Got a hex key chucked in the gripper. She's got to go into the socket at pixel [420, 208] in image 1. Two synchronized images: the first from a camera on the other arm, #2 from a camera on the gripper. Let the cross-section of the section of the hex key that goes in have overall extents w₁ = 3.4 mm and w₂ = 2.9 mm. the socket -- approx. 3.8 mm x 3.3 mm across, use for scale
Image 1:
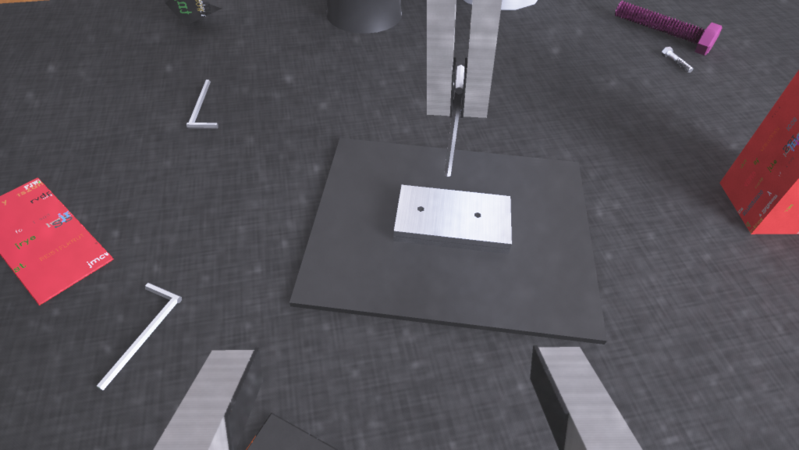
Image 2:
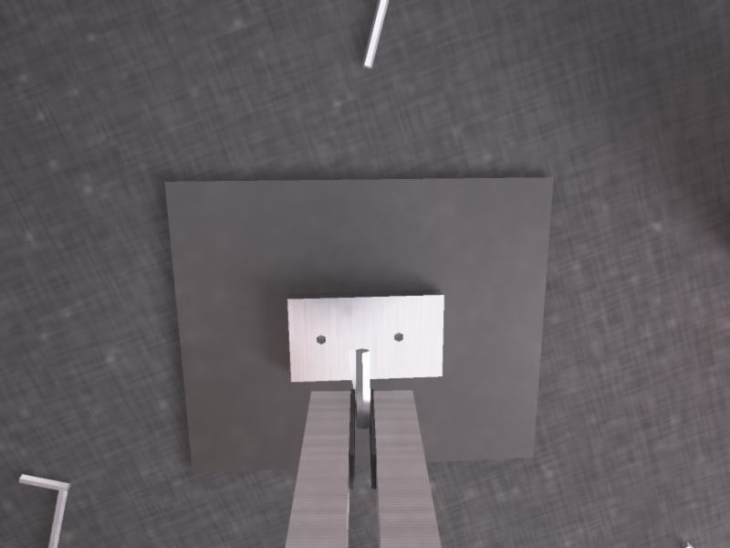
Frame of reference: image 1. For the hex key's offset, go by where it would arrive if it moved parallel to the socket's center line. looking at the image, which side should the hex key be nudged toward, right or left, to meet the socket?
left
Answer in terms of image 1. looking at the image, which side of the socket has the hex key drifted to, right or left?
right
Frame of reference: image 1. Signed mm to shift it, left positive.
10.7 mm
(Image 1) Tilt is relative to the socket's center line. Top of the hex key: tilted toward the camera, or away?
Away
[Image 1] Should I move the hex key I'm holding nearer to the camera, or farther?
I should move it nearer.
